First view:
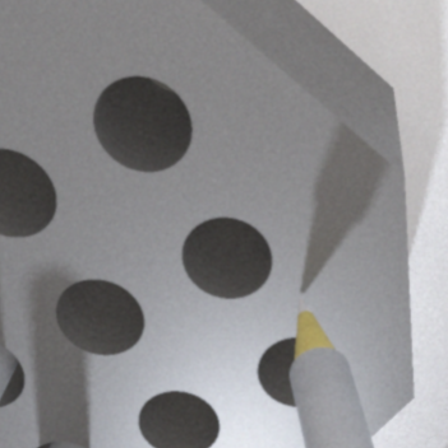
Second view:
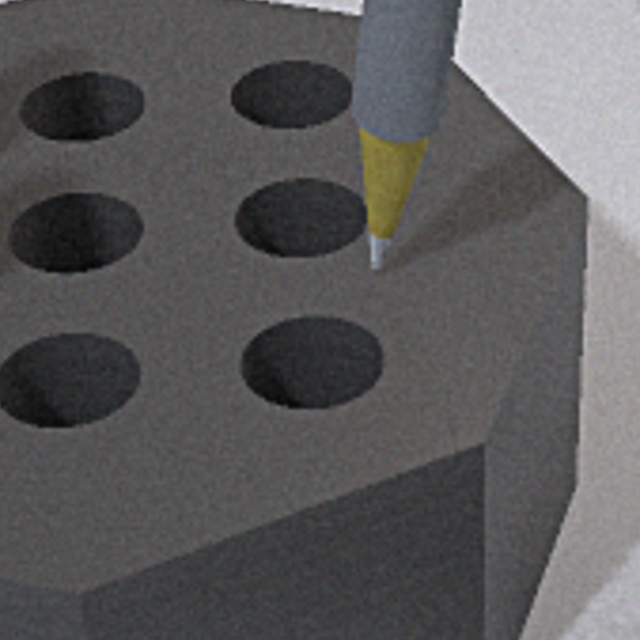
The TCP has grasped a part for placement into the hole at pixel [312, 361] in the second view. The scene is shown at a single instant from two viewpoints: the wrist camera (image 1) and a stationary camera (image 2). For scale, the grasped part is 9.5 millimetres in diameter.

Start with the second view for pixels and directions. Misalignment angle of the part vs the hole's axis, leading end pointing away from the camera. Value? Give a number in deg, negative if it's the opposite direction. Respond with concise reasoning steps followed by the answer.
Leading end at [376, 266]
30 mm back along its center line: [406, 48]
If it were straight, that would be at [365, 28]
The difference has a component of 18.2 px towards the camera
At about 5.36 px/mm, that's 18.2 / 5.36 = 3.4 mm
Its tail end leans asin(3.4 / 30) = 7° that way, so its leading end points away from the camera
Answer: 7
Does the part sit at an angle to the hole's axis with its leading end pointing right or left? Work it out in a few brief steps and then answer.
Leading end at [376, 266]
30 mm back along its center line: [406, 48]
If it were straight, that would be at [365, 28]
The difference has a component of 38.8 px right
At about 10.01 px/mm, that's 38.8 / 10.01 = 3.9 mm
Its tail end leans asin(3.9 / 30) = 7° that way, so its leading end points left
Answer: left
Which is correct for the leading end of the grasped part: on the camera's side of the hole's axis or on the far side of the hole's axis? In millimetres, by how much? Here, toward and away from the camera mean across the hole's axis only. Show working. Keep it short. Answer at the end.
The second view: leading end at [376, 266], hole at [312, 361]
The first view: leading end at [301, 301], hole at [299, 373]
Let g be the gap along the axis, d the offset away from the second view's camera, and s the offset to the right in the second view
s ≈ 7.6 mm
In the second view it looks 10.0 mm out along the axis: 0.76 g + 0.64 d - 0.01 s = 10.0
In the first view it looks -12.5 mm out along the axis: 0.53 g - 0.73 d - 0.43 s = -12.5
Solving: g = 1.6 mm, d = 13.8 mm
Answer: far side, 13.8 mm
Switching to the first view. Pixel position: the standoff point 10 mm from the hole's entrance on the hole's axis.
[297, 403]
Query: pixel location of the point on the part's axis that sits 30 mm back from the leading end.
[327, 402]
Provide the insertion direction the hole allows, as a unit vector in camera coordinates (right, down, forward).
[-0.03, -0.58, 0.81]
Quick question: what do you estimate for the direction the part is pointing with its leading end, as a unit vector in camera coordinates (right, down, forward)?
[-0.20, -0.61, 0.77]
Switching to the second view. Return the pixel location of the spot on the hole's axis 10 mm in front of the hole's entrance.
[306, 287]
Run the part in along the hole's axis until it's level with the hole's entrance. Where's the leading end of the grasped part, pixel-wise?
[377, 277]
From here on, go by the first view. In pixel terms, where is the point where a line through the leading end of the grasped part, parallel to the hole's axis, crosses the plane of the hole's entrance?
[301, 297]
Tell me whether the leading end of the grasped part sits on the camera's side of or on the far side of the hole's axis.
camera's side
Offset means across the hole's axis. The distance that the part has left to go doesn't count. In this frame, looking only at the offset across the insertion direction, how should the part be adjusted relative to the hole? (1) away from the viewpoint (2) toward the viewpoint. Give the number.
1
